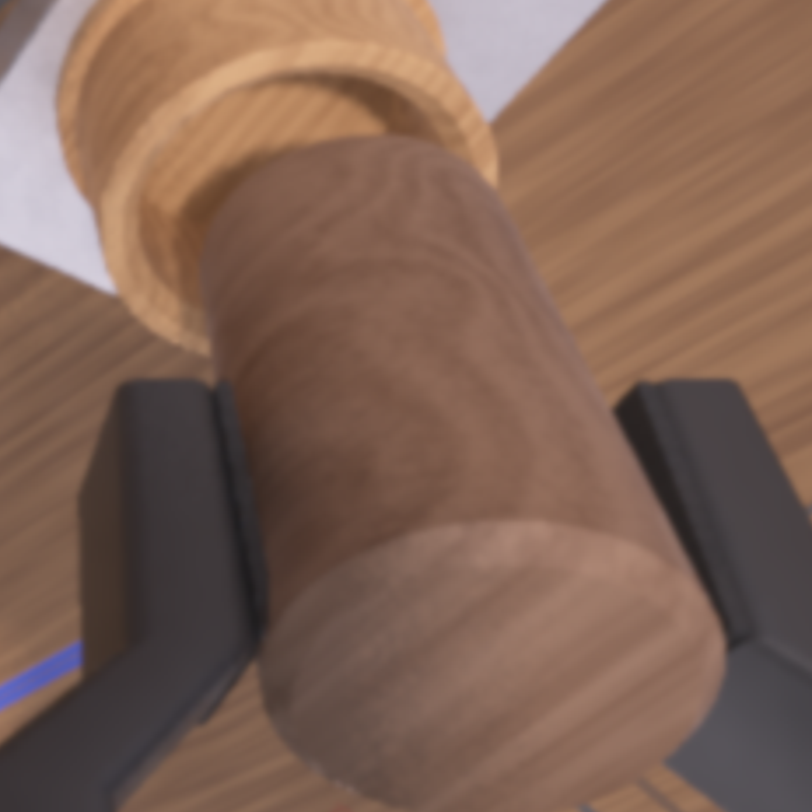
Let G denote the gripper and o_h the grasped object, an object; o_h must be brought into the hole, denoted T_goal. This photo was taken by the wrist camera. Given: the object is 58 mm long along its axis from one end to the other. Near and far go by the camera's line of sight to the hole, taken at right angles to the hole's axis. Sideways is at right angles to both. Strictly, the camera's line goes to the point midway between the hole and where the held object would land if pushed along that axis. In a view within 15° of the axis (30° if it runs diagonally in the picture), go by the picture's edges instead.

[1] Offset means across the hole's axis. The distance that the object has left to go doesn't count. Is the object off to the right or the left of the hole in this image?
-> The right

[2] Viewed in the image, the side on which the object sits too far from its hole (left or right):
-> Right

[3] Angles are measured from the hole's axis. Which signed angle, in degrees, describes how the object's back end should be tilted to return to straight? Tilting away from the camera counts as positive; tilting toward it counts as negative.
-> +6.5°

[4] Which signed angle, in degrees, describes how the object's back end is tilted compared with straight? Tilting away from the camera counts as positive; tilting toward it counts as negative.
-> -6.5°

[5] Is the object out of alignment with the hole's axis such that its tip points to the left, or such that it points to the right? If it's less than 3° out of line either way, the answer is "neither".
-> right

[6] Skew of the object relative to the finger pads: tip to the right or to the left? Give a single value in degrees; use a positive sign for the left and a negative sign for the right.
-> -8.5
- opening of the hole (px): (294, 216)
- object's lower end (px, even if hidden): (349, 255)
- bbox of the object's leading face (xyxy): [217, 143, 485, 357]
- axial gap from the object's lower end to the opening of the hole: 7.5 mm
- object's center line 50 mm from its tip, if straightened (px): (530, 646)
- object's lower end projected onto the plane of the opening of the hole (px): (330, 214)
